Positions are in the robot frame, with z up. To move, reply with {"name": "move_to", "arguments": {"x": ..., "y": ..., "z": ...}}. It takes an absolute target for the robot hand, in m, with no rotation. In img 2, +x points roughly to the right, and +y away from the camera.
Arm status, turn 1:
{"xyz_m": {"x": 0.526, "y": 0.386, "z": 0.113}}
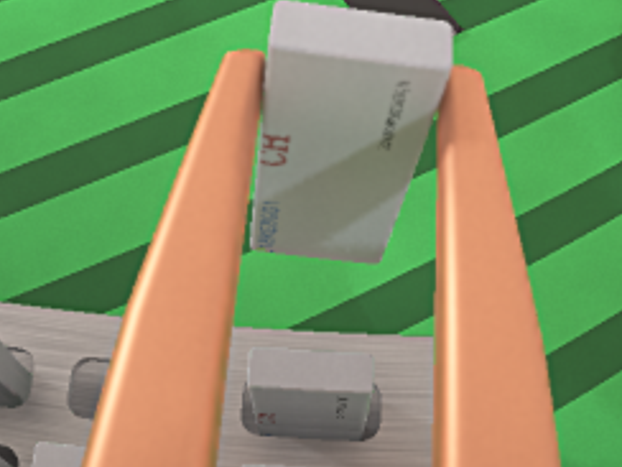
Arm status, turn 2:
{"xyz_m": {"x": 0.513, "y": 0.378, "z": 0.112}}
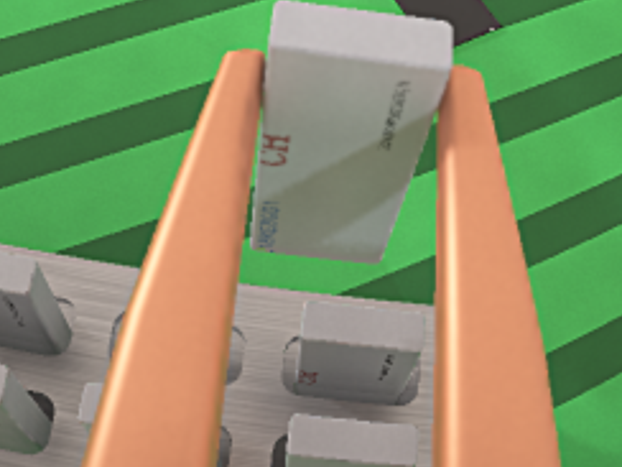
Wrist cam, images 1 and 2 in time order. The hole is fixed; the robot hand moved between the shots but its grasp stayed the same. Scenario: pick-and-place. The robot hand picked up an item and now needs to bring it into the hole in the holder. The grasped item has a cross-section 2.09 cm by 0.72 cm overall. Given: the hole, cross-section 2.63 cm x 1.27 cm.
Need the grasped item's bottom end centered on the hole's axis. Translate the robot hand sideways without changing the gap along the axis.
{"name": "move_to", "arguments": {"x": 0.488, "y": 0.374, "z": 0.112}}

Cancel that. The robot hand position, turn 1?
{"x": 0.526, "y": 0.386, "z": 0.113}

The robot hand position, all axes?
{"x": 0.513, "y": 0.378, "z": 0.112}

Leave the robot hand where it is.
{"name": "move_to", "arguments": {"x": 0.513, "y": 0.378, "z": 0.112}}
